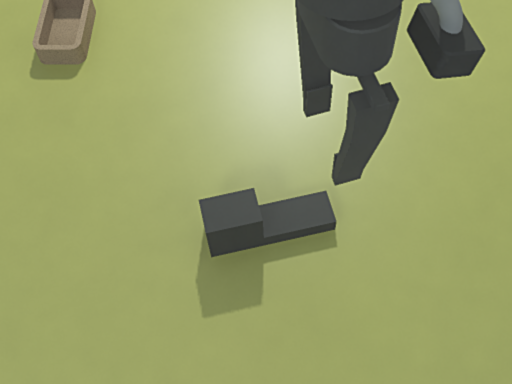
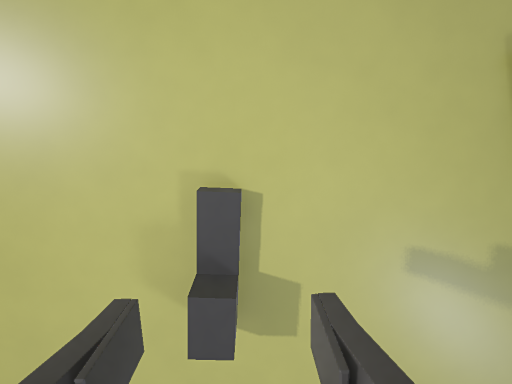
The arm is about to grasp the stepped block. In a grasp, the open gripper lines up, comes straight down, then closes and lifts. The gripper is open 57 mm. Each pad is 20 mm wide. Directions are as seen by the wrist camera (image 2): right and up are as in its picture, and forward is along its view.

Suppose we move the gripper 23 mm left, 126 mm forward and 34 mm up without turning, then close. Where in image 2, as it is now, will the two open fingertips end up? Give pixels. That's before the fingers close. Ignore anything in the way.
(176, 206) and (250, 204)

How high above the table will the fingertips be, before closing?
26 mm

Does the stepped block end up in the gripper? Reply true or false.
false

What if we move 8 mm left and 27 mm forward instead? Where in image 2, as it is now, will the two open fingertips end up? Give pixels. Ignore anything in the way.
(148, 296) and (280, 292)

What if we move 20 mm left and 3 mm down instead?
(83, 334) and (252, 329)

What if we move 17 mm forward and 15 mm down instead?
(158, 344) and (302, 339)

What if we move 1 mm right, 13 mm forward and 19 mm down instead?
(159, 358) and (307, 354)

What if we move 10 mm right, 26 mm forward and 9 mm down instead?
(188, 318) and (321, 314)

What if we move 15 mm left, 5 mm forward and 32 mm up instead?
(105, 227) and (266, 223)

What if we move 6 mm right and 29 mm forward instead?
(181, 294) and (311, 291)
